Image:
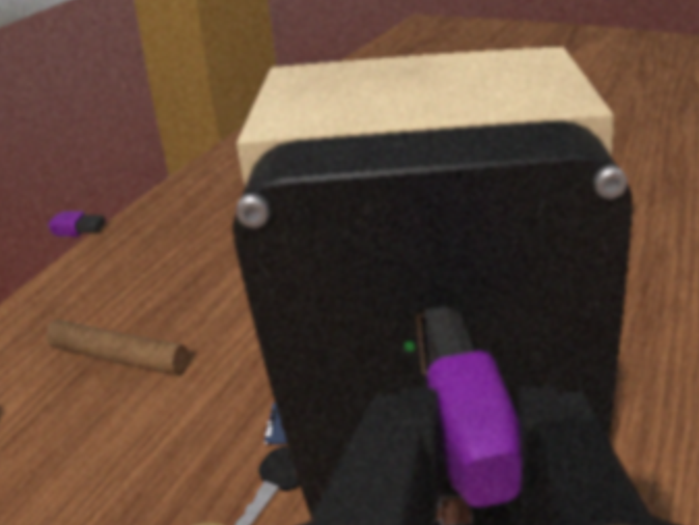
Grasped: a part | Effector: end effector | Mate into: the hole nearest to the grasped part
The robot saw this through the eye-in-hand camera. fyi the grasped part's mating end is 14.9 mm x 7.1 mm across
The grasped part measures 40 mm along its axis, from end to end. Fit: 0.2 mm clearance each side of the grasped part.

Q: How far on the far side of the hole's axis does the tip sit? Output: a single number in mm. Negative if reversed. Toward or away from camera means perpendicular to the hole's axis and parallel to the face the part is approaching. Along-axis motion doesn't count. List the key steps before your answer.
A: Tip at (443, 335), hole at (440, 343)
Gap along the axis ≈ 1.8 mm
Pushed straight in, it lands at (442, 329)
Its miss has a component of 13.3 px toward the camera
Scale that way ≈ 3.65 px/mm
Offset = 13.3 / 3.65 = 3.6 mm
Final answer: -3.6
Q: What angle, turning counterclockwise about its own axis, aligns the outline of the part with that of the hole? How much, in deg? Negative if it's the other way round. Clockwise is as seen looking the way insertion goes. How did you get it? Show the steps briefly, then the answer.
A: Across its tip, its midline runs from (426, 337) to (460, 332)
Matched to the hole, that would run from (426, 338) to (460, 332)
So it's rolled about 1° clockwise
Final answer: 1
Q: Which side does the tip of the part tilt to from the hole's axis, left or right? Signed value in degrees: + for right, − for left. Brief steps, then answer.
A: Tip at (443, 335)
30 mm back along its center line: (478, 439)
If it were straight, that would be at (456, 441)
The difference has a component of 22.2 px right
At about 5.72 px/mm, that's 22.2 / 5.72 = 3.9 mm
Its rear end leans asin(3.9 / 30) = 7° that way, so its tip points left
Final answer: -7
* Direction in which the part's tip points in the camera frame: [-0.25, -0.44, 0.86]
